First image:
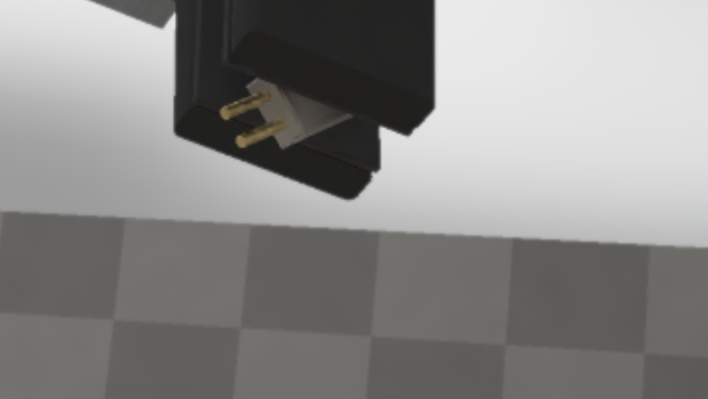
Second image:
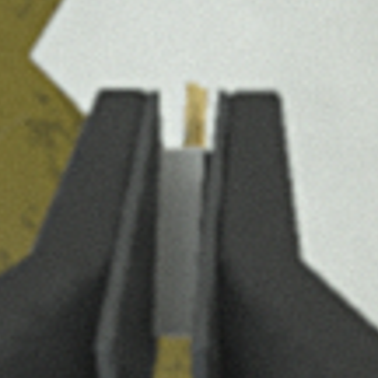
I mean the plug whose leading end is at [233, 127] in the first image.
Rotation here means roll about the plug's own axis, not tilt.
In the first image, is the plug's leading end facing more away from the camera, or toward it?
toward

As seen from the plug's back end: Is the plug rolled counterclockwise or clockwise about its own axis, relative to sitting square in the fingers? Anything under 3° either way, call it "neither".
counterclockwise

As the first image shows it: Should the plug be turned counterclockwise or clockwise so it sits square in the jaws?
counterclockwise

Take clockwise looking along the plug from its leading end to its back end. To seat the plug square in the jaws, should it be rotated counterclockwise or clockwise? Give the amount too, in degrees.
counterclockwise, 12°

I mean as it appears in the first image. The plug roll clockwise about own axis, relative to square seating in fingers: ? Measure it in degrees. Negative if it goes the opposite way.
+12
